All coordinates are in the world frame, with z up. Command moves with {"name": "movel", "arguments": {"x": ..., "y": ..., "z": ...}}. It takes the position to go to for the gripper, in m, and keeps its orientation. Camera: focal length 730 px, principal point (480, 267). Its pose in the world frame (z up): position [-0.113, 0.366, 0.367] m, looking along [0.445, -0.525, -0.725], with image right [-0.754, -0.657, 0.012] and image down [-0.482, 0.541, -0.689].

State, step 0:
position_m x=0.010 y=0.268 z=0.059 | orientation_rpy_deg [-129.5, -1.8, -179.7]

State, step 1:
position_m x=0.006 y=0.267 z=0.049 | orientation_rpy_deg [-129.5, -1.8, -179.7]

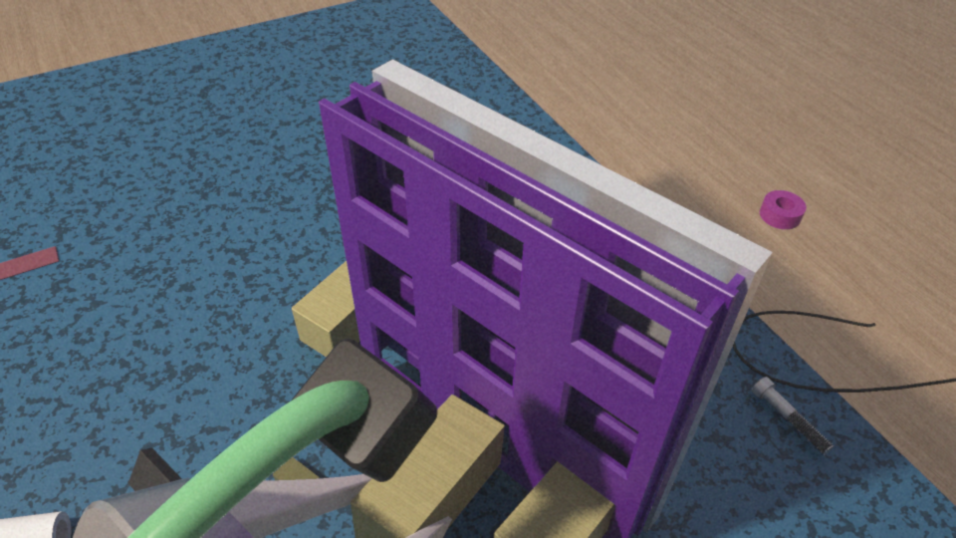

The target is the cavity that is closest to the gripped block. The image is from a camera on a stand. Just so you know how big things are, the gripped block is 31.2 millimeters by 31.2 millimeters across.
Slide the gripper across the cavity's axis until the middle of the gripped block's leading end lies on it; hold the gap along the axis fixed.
{"name": "movel", "arguments": {"x": 0.006, "y": 0.267, "z": 0.049}}
